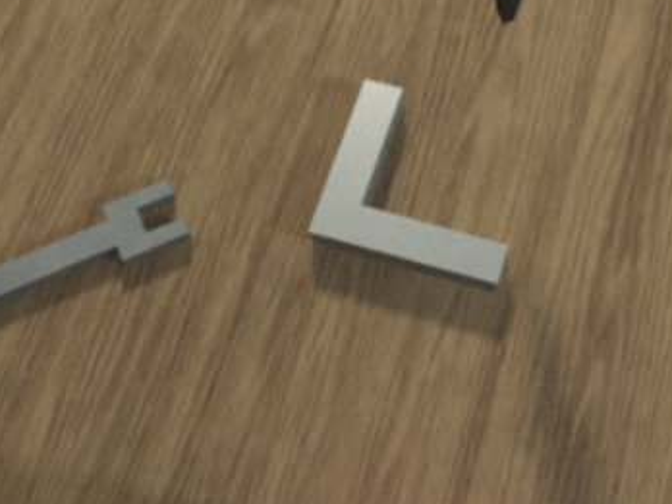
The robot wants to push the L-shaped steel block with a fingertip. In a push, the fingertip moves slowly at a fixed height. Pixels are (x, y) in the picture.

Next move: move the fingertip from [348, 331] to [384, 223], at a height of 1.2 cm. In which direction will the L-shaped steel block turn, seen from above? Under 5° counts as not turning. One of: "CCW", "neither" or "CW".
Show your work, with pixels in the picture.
In the picture, it goes mostly up.
The center of mass is at [389, 202].
The push's line passes through the center of mass.
Pushing up, through the center of mass, slides it with almost no turn.
Answer: neither
